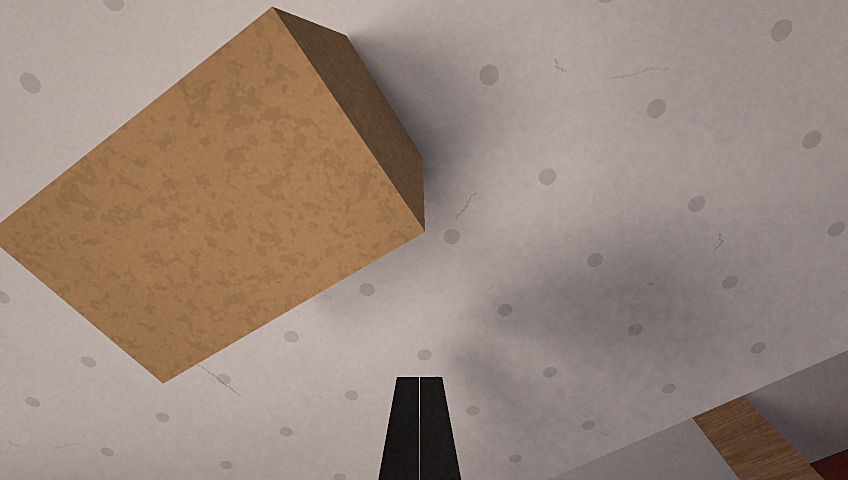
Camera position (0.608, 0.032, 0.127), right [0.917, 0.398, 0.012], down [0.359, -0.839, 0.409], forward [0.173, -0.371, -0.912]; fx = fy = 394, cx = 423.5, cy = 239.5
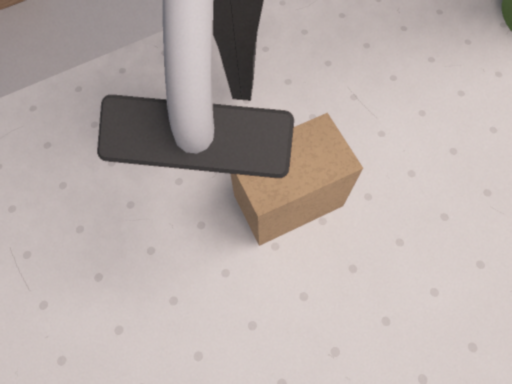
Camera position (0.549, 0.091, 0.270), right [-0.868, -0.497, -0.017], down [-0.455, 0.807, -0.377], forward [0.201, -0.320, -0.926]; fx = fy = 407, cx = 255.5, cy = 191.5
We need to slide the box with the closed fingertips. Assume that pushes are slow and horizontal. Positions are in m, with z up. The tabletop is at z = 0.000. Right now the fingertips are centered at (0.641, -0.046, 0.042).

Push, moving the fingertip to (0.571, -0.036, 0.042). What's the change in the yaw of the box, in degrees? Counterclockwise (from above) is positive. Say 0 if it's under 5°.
-31

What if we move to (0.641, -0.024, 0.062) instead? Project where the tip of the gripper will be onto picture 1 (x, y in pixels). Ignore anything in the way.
(458, 392)

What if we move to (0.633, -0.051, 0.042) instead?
(385, 395)
